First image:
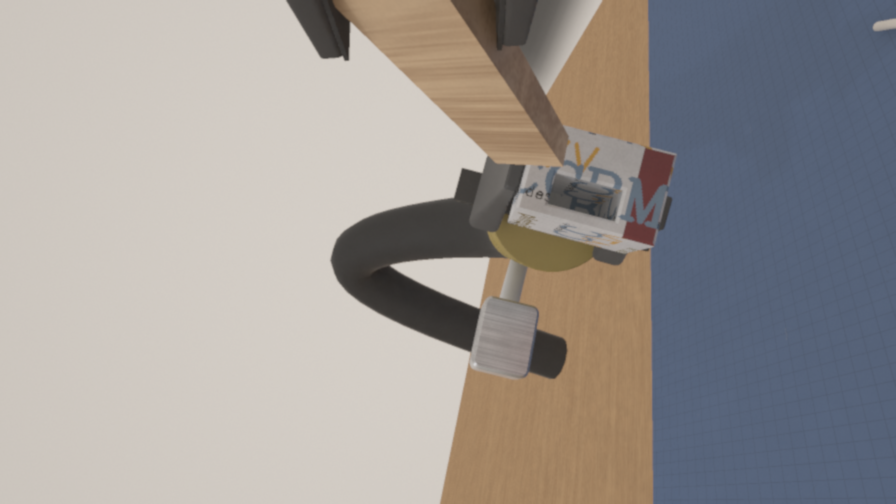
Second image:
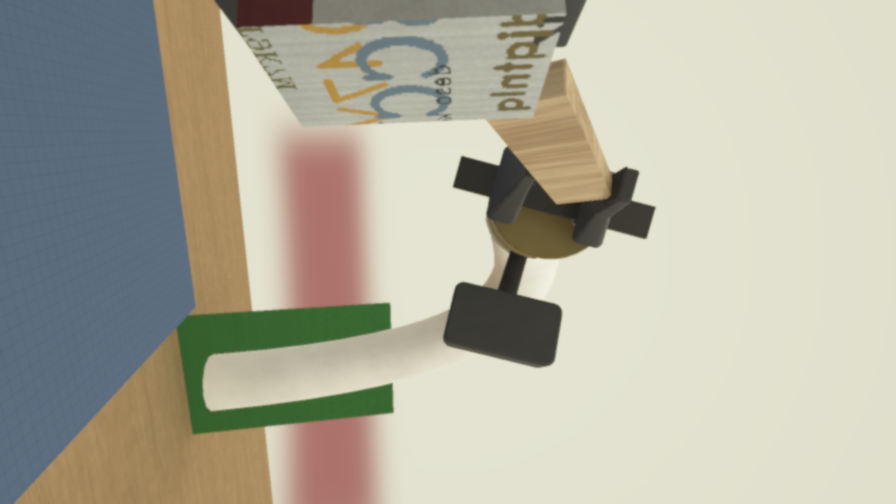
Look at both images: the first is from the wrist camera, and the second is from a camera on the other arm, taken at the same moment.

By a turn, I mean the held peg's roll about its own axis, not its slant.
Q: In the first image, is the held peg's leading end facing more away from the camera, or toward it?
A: Away

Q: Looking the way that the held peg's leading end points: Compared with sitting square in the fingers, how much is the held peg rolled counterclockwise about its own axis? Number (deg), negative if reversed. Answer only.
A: -16.2

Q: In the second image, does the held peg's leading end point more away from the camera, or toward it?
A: Toward

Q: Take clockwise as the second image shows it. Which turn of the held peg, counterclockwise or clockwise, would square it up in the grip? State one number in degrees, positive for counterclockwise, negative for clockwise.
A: -16.2

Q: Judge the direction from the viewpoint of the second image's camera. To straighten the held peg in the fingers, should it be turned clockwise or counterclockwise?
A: Clockwise
